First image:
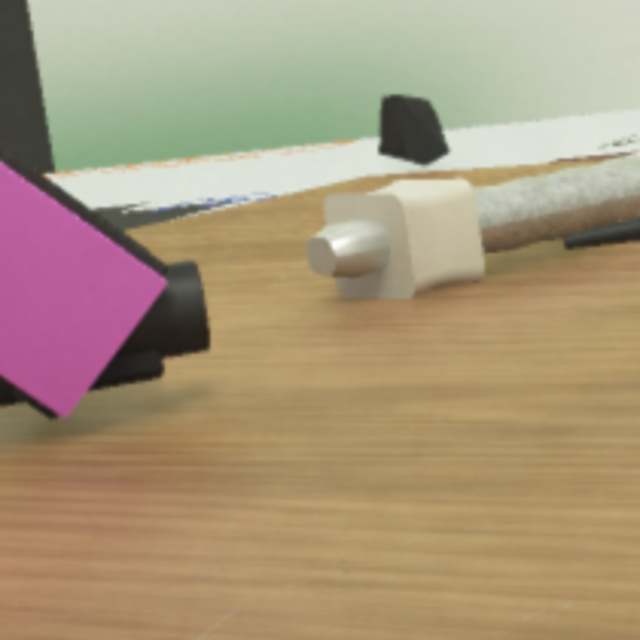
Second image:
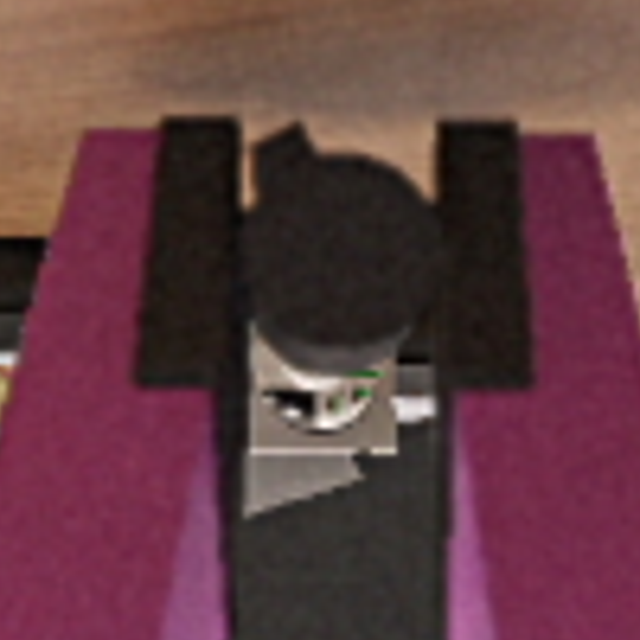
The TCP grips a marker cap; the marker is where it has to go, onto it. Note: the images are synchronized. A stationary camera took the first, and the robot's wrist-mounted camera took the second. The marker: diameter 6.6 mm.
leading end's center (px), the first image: (202, 305)
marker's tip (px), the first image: (565, 242)
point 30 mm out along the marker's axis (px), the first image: (339, 282)
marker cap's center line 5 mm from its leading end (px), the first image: (162, 311)
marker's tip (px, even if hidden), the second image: (314, 339)
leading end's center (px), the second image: (332, 293)
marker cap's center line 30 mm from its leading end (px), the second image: (341, 251)
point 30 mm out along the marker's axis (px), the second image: (310, 313)
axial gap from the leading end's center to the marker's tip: 4.7 cm
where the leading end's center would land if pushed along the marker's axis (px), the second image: (333, 337)
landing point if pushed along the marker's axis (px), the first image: (562, 242)

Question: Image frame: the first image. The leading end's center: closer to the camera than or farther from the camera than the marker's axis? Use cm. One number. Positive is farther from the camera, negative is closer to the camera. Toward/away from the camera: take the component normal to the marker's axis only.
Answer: 0.2
